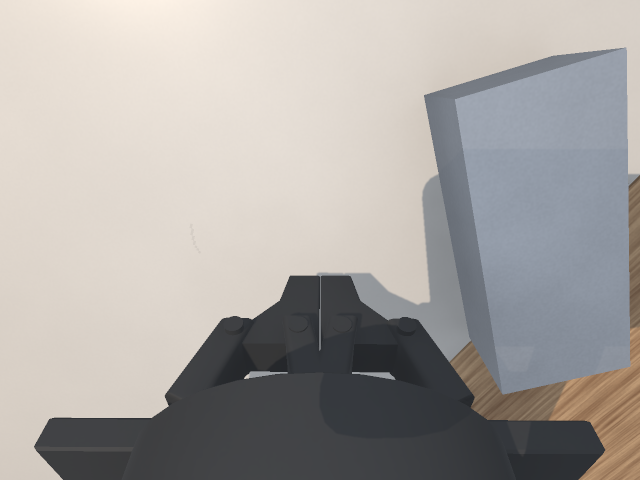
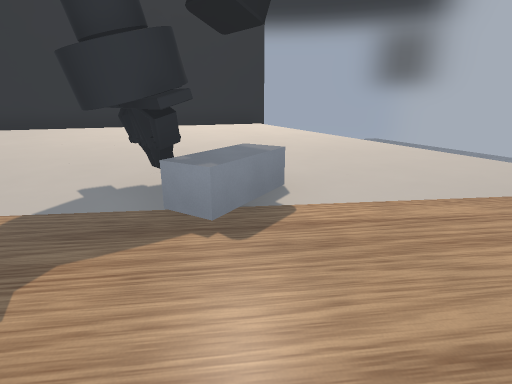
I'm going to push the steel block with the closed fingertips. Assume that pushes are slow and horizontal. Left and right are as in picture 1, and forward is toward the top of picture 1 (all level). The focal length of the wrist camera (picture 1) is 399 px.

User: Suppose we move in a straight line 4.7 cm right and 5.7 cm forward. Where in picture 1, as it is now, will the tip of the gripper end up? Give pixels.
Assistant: (523, 74)

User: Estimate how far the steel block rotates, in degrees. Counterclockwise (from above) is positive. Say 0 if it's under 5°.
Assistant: -40
